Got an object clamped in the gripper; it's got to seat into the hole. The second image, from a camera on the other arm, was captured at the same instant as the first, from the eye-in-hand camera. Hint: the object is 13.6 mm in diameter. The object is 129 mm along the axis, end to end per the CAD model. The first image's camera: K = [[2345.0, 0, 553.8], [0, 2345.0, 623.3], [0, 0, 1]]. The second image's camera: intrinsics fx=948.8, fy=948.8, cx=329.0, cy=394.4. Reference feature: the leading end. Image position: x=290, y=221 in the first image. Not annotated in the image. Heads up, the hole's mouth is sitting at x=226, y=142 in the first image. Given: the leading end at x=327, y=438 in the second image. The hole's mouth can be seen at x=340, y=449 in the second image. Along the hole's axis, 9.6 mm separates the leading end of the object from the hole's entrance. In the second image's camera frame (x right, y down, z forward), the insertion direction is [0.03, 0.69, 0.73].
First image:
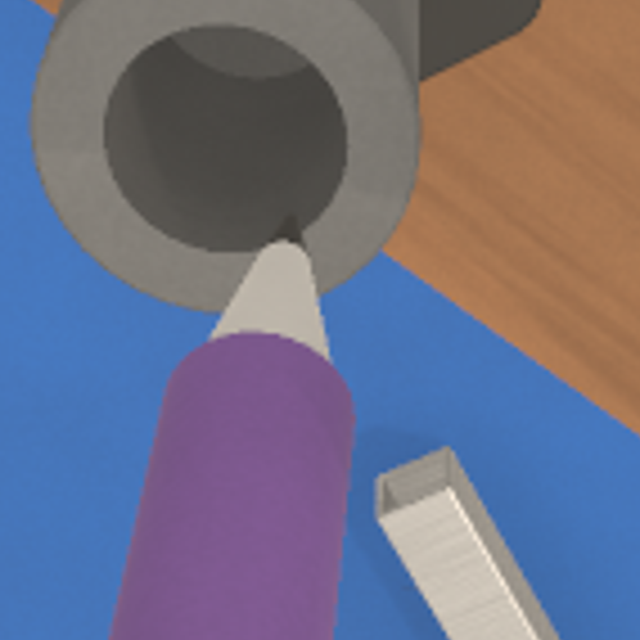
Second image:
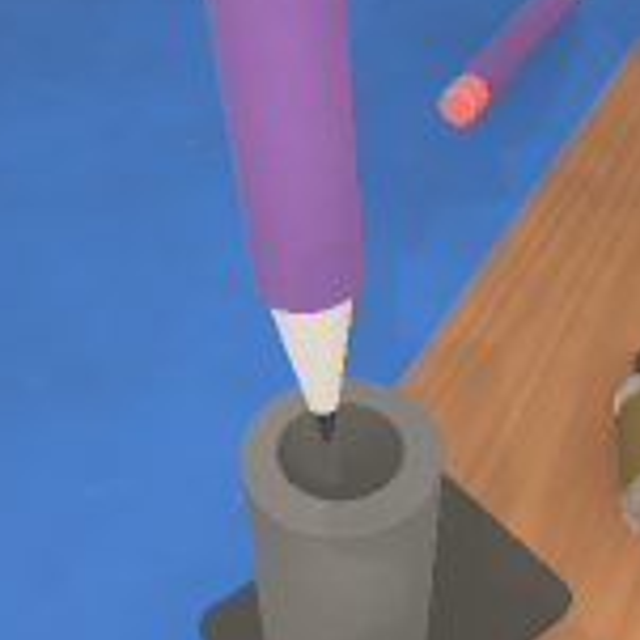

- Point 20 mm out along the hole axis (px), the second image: x=337, y=359
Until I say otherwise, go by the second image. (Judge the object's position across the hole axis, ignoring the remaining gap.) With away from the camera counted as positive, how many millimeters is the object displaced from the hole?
-6 mm
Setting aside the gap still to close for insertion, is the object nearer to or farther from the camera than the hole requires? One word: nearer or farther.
nearer
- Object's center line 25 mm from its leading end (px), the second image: x=311, y=306
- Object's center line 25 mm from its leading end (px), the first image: x=264, y=381
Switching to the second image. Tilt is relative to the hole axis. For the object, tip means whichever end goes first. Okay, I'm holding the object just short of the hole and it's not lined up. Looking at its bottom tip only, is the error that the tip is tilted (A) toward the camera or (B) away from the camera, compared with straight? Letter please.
A
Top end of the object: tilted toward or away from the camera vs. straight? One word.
away
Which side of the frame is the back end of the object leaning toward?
Left
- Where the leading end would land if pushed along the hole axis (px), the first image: x=295, y=172
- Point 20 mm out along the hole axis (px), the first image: x=209, y=245
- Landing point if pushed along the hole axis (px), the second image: x=329, y=479
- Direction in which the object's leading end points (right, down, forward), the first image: [-0.01, -0.60, 0.80]
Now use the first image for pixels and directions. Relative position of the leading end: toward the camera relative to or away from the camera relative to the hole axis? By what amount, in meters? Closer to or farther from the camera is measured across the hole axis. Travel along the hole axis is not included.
0.002 m away
